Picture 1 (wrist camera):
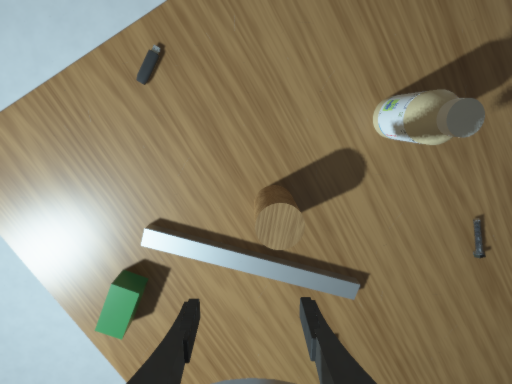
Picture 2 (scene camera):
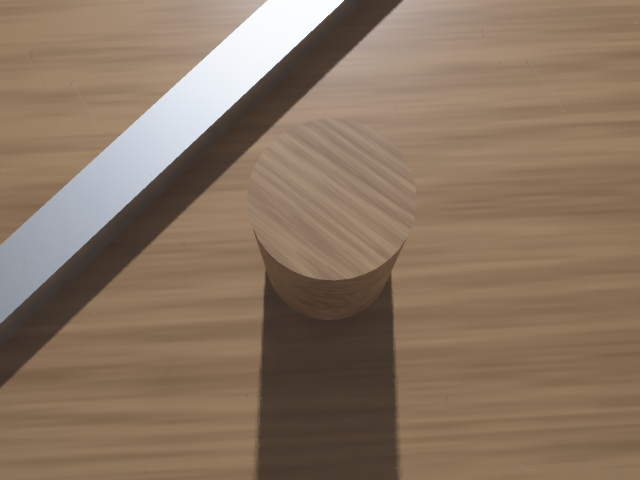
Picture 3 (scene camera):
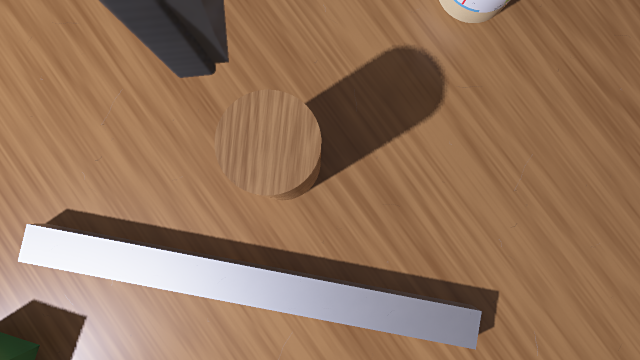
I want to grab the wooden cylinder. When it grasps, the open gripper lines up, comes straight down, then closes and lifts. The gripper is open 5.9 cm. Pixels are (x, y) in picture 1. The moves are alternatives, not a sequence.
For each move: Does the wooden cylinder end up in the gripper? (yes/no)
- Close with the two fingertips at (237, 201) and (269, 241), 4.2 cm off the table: no
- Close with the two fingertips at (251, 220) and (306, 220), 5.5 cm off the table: yes
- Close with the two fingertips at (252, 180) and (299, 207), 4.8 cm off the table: no
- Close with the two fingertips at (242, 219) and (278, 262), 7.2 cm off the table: no
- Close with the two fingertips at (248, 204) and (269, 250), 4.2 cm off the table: no
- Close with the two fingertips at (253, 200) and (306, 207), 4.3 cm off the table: yes
